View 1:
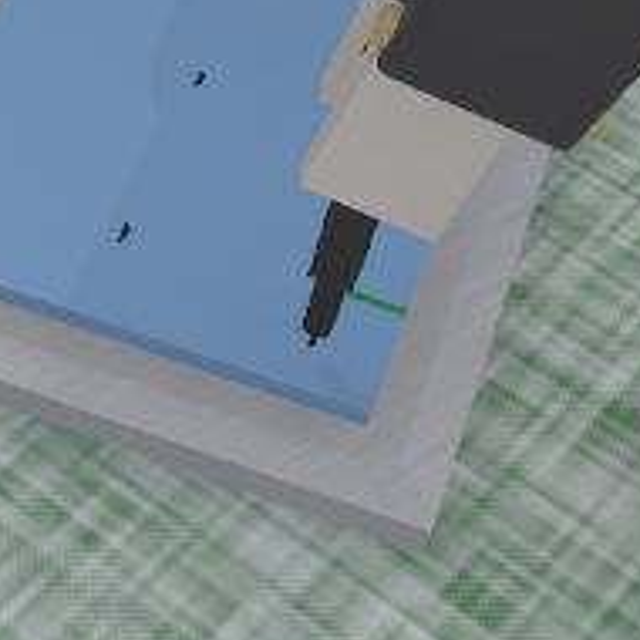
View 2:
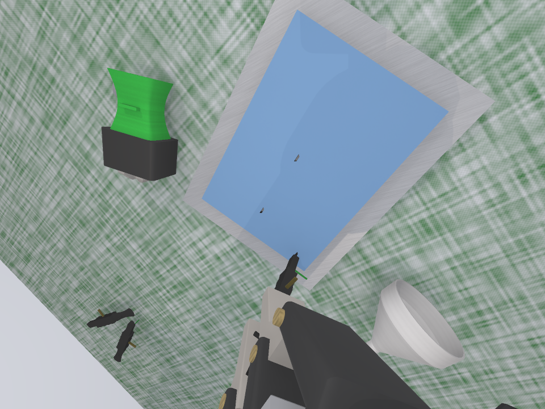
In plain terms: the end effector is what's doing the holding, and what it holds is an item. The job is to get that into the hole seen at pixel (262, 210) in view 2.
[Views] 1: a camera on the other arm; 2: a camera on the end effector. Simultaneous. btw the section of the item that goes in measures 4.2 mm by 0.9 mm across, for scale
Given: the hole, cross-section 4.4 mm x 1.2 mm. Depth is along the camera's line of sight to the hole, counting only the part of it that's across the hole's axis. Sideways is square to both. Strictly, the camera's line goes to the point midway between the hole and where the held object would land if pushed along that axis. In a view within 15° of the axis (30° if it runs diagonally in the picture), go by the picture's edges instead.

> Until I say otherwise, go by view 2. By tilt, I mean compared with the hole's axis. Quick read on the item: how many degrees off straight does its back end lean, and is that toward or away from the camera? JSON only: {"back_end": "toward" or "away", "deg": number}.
{"back_end": "away", "deg": 6}
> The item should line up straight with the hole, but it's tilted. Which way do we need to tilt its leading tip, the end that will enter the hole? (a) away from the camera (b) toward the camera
a
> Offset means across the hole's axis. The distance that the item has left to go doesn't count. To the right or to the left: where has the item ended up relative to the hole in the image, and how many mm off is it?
To the right, 29.8 mm
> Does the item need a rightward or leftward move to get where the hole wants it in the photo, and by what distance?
Leftward, 29.8 mm
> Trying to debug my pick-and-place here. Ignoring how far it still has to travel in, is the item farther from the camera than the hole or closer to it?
Farther
